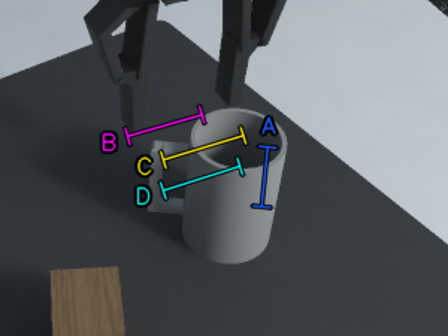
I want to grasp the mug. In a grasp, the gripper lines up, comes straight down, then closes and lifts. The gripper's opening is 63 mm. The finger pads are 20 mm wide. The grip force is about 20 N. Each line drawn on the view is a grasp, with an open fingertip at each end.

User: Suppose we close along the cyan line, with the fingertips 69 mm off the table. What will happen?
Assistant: It's held firmly, and lifts cleanly.
